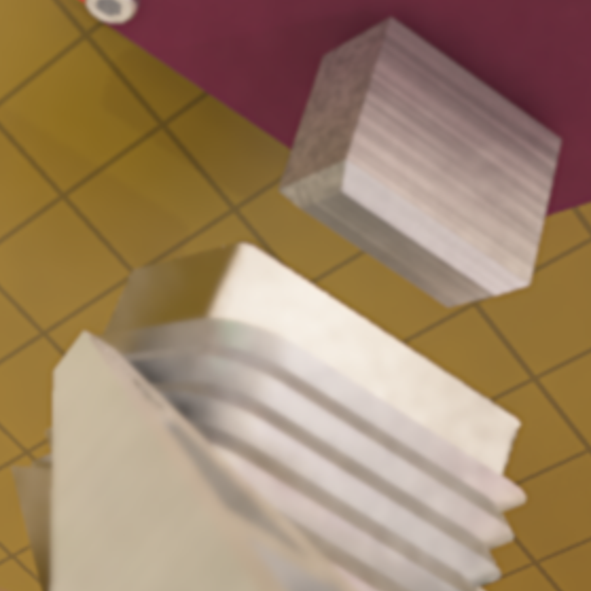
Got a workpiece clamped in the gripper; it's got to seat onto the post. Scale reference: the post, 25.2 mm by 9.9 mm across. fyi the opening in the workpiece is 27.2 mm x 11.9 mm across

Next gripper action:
Tilt the workpiece's tail end 4° right and 6° towards the camera, pivoting on its leading end. Move the workpiece 5.1 mm right and 2.9 mm towards the camera. Then push it straight on.
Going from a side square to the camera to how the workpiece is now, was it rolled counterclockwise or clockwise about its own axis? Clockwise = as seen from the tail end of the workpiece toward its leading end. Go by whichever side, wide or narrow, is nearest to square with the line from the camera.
Clockwise
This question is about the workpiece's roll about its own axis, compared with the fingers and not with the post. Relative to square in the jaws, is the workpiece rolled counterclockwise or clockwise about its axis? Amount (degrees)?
0°
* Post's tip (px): (397, 251)
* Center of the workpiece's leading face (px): (315, 341)
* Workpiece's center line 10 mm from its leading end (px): (282, 424)
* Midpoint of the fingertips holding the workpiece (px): (233, 451)
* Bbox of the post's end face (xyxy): [300, 191, 494, 307]
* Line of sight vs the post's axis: 57°
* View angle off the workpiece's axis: 68°
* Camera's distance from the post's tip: 13.1 cm
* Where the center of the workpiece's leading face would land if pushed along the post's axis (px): (342, 253)
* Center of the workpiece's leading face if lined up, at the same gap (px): (371, 343)
